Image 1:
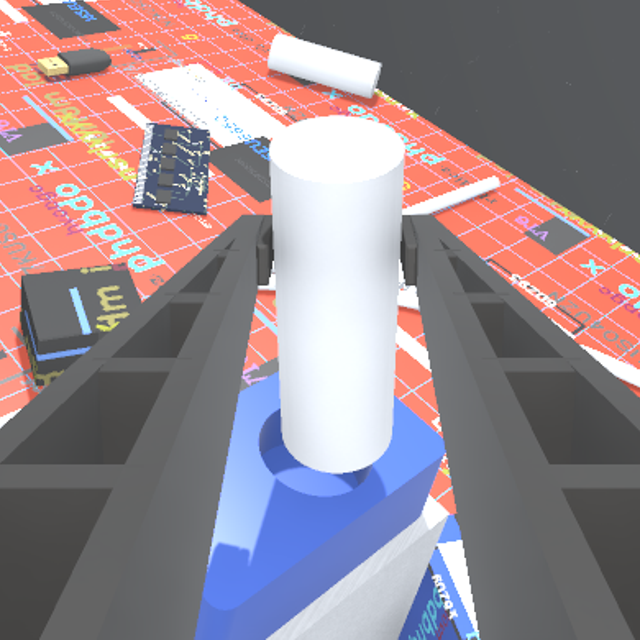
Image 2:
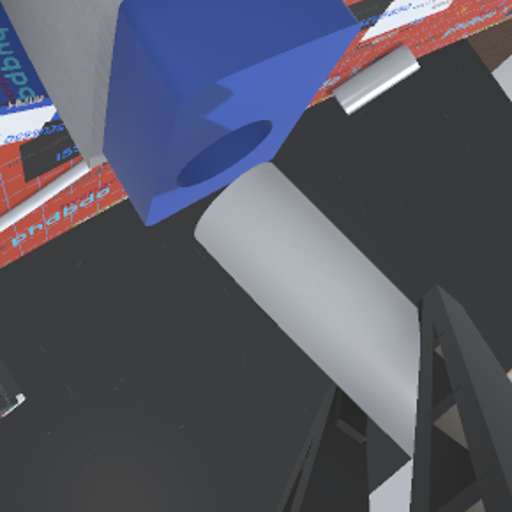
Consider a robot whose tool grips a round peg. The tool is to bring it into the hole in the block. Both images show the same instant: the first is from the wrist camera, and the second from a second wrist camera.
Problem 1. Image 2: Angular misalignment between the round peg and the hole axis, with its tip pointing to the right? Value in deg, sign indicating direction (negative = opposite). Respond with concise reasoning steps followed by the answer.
Tip at (234, 201)
50 mm back along its center line: (404, 373)
If it were straight, that would be at (367, 401)
The difference has a component of 45.4 px to the right
At about 4.87 px/mm, that's 45.4 / 4.87 = 9.3 mm
Its tail end leans asin(9.3 / 50) = 11° that way, so its tip points to the left
Final answer: -11
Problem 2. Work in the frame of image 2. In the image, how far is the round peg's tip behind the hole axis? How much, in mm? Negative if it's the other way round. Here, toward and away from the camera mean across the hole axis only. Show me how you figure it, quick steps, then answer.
Image 2: tip at (234, 201), hole at (224, 154)
Image 1: tip at (337, 428), hole at (316, 446)
Let g be the gap along the axis, d the offset away from image 2's camera, and s the offset to the right in image 2
s ≈ -3.6 mm
In image 2 it looks 9.3 mm out along the axis: 0.97 g + 0.26 d = 9.3
In image 1 it looks 4.5 mm out along the axis: 0.67 g + 0.72 d + 0.15 s = 4.5
Solving: g = 10.3 mm, d = -2.6 mm
Final answer: -2.6
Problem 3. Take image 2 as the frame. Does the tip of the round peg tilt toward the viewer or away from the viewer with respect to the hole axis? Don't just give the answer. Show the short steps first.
If it were straight, the round peg would be seen about 79° from end-on
It's seen about 74° from end-on
Its tail end leans 79 - 74 = 5° toward the viewer, so its tip points away from the viewer
Final answer: away
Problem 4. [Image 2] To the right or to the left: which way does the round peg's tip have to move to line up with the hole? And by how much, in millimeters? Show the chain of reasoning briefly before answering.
Tip at (234, 201), hole at (224, 154)
Gap along the axis ≈ 10.4 mm
Pushed straight in, it lands at (208, 161)
Its miss has a component of 16.9 px to the left
Scale that way ≈ 4.68 px/mm
Offset = 16.9 / 4.68 = 3.6 mm
Final answer: right, 3.6 mm
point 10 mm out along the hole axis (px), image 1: (325, 413)
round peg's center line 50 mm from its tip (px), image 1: (337, 224)
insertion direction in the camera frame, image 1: [-0.20, 0.85, 0.49]
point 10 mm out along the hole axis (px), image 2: (249, 192)
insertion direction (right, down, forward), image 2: [-0.56, -0.83, 0.02]
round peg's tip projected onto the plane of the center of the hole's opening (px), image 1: (326, 462)
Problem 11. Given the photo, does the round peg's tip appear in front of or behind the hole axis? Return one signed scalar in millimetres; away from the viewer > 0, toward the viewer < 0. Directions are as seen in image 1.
-3.3
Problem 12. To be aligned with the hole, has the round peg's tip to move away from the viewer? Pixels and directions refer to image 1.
yes
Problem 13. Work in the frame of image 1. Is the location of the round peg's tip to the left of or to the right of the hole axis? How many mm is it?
right, 3.0 mm
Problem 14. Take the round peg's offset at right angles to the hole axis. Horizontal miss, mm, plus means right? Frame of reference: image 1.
3.0 mm
